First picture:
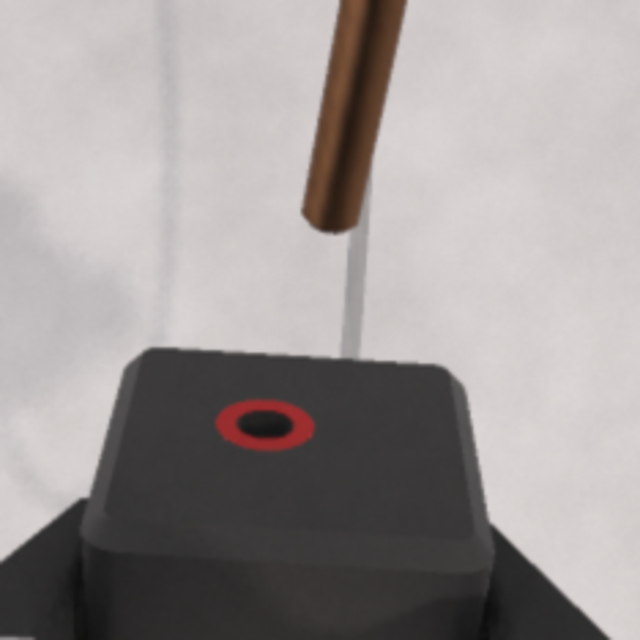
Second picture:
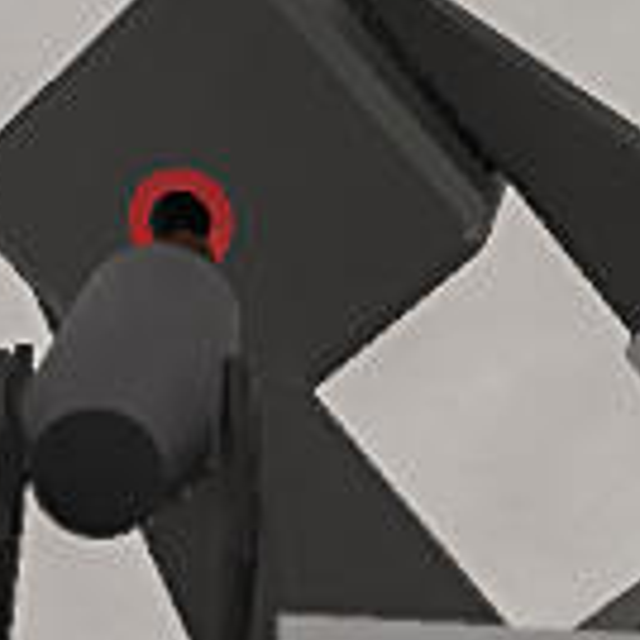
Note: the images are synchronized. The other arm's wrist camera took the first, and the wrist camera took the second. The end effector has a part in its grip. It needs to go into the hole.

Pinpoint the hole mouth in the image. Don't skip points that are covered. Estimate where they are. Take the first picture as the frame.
[265, 424]

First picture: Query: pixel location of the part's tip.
[328, 224]

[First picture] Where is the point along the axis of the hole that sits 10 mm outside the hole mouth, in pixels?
[272, 302]

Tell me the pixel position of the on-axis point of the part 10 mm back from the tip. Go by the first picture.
[359, 71]

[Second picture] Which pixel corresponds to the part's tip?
[184, 261]

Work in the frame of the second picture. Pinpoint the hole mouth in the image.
[180, 222]

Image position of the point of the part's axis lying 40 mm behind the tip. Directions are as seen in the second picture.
[112, 435]

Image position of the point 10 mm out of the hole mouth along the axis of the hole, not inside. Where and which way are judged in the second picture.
[149, 252]

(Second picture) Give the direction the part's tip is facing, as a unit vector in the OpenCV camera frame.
[0.11, -0.33, 0.94]

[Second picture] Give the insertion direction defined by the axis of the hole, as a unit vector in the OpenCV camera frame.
[0.24, -0.35, 0.91]

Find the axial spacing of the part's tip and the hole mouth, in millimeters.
17 mm

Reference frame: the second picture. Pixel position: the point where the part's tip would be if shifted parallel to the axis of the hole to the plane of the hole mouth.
[233, 208]

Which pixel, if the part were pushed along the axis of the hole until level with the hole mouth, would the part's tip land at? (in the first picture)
[310, 439]

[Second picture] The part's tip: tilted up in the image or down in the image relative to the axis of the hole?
Down

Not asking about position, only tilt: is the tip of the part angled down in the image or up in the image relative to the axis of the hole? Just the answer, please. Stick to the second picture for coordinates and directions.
Down

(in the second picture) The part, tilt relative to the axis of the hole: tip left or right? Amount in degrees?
Left, 7.1°

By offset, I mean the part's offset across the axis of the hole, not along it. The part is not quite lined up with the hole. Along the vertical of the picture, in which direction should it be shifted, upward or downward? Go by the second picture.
Downward

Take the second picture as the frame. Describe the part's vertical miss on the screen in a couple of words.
Too far up

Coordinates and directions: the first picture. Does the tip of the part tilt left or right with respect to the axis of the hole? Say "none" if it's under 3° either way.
Left

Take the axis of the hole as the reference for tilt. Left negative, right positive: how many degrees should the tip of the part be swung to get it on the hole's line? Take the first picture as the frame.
6.3°

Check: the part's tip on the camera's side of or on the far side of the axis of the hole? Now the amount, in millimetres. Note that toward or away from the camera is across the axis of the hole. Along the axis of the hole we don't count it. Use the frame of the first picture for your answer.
Camera's side, 2 mm

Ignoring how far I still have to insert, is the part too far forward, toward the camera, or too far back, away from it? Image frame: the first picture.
It's too far forward.
